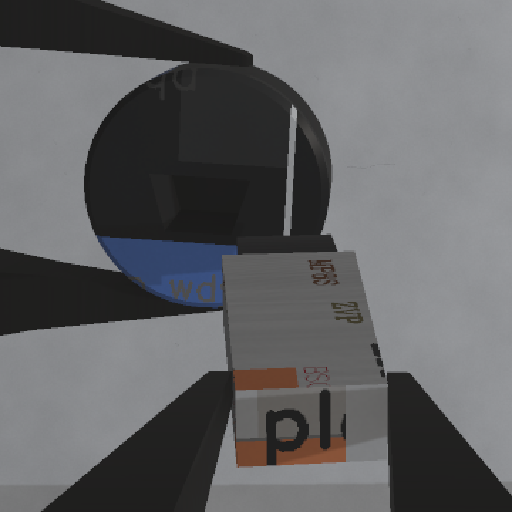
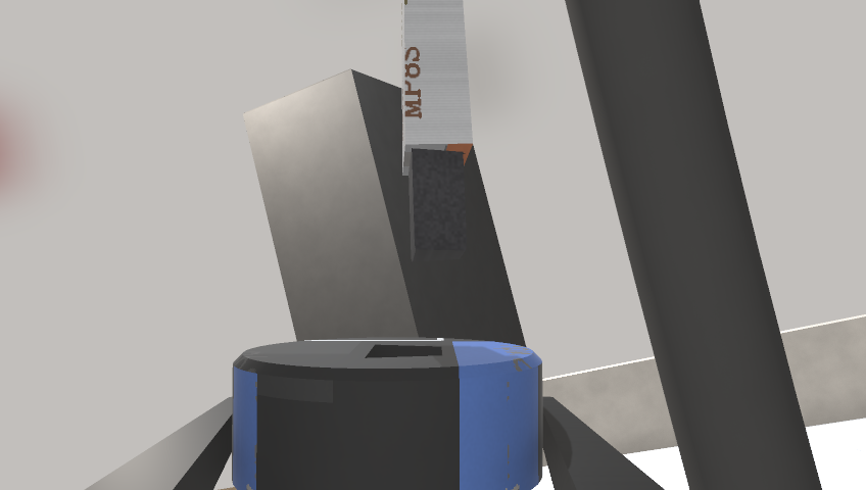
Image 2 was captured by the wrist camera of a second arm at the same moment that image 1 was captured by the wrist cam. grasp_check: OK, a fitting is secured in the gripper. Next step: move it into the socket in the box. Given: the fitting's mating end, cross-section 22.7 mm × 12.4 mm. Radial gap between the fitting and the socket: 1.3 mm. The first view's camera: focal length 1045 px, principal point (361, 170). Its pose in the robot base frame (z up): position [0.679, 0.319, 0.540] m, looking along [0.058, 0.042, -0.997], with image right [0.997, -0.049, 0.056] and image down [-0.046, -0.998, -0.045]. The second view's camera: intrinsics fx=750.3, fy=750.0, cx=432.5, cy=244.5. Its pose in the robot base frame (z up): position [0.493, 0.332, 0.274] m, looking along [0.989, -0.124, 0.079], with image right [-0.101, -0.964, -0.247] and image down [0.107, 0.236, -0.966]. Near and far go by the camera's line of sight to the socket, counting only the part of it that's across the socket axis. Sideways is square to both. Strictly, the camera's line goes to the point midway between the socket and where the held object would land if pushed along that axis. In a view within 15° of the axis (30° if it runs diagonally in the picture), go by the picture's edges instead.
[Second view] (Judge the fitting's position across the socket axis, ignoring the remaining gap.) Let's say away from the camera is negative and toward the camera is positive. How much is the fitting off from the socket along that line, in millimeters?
-24 mm

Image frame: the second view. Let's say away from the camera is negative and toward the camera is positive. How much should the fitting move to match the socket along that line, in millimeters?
+24 mm

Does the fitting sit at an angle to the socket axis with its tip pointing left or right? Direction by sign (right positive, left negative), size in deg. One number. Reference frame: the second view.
2

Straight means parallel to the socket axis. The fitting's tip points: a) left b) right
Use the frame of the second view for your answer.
b

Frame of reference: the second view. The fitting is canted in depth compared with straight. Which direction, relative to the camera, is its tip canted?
Toward the camera

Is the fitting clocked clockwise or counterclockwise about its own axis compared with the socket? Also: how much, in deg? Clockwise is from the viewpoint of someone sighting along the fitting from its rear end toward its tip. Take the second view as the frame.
Counterclockwise, 4 degrees
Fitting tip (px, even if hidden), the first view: (284, 259)
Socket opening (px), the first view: (198, 205)
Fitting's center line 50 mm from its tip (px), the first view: (295, 325)
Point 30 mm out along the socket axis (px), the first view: (178, 235)
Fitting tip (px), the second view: (438, 255)
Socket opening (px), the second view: (406, 350)
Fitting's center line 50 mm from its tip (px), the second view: (431, 60)
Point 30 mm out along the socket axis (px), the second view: (406, 208)
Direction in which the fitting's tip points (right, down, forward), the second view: [0.03, 0.99, -0.15]
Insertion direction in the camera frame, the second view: [0.00, 1.00, -0.03]
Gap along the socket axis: 20 mm
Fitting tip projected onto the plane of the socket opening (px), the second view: (438, 340)
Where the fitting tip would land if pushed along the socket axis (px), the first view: (290, 237)

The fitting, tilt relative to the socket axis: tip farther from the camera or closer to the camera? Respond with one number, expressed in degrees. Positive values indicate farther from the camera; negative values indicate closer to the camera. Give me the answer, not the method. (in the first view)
4
